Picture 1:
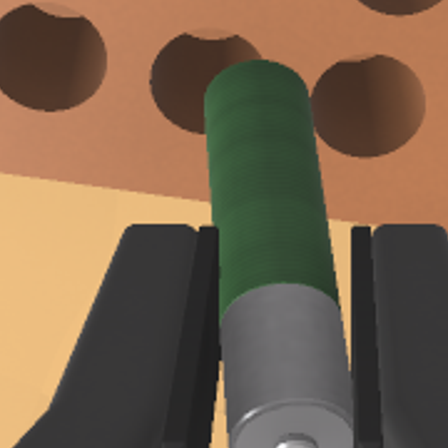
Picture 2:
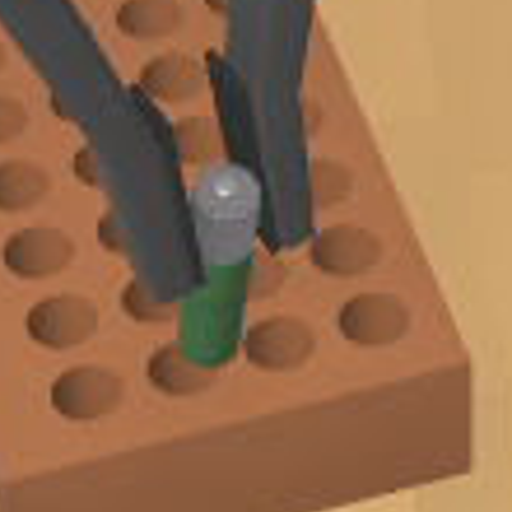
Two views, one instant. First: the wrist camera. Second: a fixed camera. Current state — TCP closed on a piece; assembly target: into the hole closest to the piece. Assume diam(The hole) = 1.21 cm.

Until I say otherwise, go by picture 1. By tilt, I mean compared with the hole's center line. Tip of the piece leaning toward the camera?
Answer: Yes
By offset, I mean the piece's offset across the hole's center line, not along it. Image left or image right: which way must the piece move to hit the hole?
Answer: Image left
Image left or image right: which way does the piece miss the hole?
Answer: Image right
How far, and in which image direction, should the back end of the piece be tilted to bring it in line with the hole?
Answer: 3° to the left
